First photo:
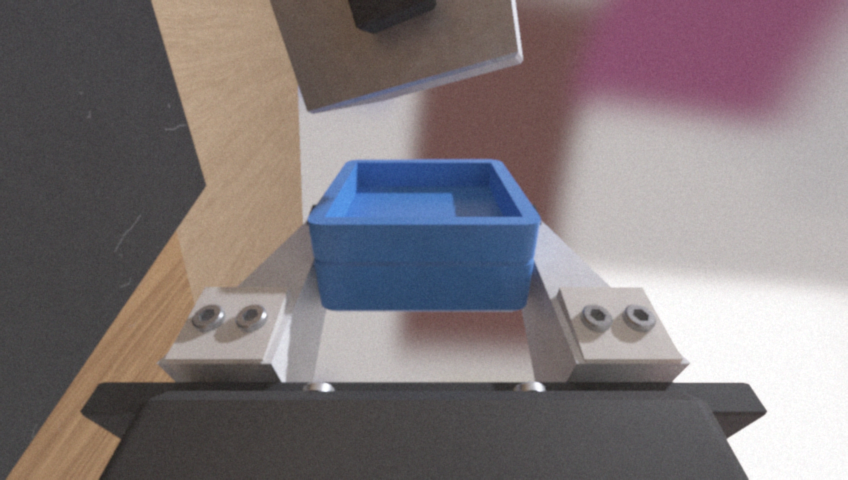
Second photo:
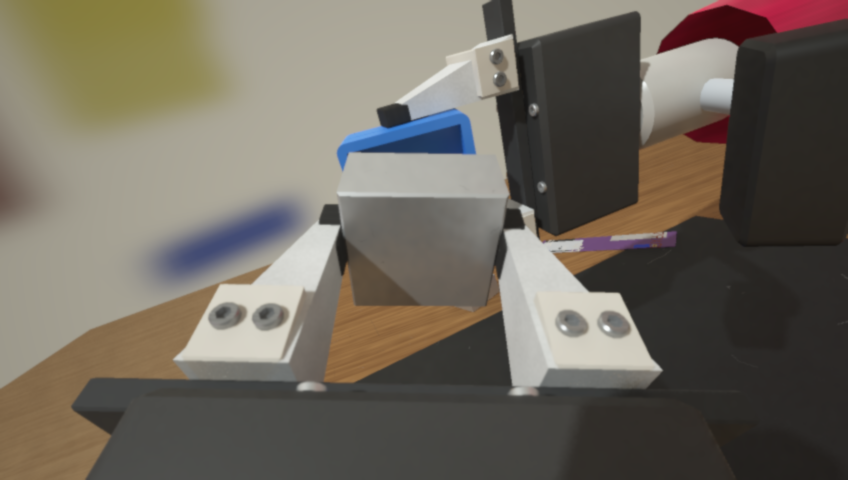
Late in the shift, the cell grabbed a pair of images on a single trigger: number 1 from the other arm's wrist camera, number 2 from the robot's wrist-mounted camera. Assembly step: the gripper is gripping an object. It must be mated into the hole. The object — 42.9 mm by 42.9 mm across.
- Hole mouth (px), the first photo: (424, 184)
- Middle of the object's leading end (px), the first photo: (430, 85)
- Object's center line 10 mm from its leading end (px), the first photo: (420, 39)
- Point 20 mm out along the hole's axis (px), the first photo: (424, 107)
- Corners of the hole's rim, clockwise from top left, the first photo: (356, 162), (491, 162), (523, 217), (324, 217)
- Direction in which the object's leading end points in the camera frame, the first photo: [0.24, 0.91, 0.34]
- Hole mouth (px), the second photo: (417, 193)
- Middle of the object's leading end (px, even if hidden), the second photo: (421, 212)
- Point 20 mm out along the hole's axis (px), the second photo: (420, 211)
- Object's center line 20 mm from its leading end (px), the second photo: (421, 252)
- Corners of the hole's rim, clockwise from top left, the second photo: (346, 153), (460, 123), (480, 228), (380, 254)
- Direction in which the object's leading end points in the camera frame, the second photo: [-0.01, -0.64, 0.77]
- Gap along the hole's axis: 2.50 cm
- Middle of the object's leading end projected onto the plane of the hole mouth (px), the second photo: (417, 189)
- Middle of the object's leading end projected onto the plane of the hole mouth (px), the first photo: (429, 184)
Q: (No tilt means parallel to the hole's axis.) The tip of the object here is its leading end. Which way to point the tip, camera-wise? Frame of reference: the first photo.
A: Away from the camera.
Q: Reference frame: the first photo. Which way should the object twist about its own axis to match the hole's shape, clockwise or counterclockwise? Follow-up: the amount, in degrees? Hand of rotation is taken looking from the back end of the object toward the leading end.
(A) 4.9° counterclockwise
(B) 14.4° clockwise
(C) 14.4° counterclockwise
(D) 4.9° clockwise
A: C
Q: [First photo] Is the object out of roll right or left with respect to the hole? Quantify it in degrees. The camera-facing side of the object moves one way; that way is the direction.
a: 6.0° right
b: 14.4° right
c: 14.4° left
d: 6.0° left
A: c
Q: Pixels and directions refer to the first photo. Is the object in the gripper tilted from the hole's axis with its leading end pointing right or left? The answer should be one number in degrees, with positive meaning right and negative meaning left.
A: 13.8
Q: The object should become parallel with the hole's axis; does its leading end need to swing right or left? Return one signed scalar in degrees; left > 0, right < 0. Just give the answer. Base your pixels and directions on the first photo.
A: 13.8
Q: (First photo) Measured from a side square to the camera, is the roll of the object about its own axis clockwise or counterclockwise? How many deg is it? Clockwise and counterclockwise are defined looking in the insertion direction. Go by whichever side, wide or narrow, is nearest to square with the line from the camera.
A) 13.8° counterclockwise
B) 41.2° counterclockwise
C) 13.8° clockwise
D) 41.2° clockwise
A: C
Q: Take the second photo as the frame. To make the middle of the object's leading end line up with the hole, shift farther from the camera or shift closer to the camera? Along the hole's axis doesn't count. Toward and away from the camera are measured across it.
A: Farther
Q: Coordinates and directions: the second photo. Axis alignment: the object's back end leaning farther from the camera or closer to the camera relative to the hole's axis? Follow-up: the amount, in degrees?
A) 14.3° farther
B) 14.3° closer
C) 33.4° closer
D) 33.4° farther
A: A
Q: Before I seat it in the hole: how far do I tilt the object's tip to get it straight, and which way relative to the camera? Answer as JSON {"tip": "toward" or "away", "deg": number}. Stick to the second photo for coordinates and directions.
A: {"tip": "away", "deg": 14.3}
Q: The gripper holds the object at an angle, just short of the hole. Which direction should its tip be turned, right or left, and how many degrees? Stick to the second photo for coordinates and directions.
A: Left, 5.6 degrees
